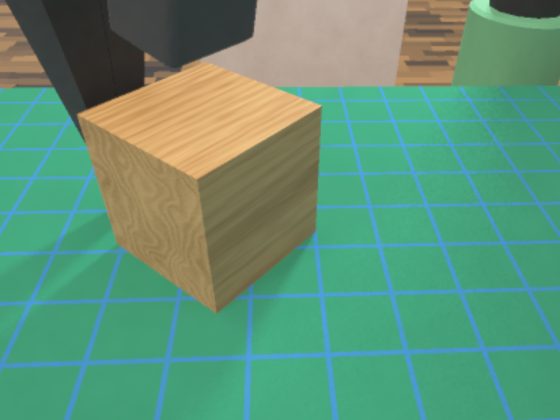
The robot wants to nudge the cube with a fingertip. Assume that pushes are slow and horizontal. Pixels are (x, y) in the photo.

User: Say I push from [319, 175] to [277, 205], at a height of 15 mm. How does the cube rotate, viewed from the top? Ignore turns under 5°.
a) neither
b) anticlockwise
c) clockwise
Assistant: c
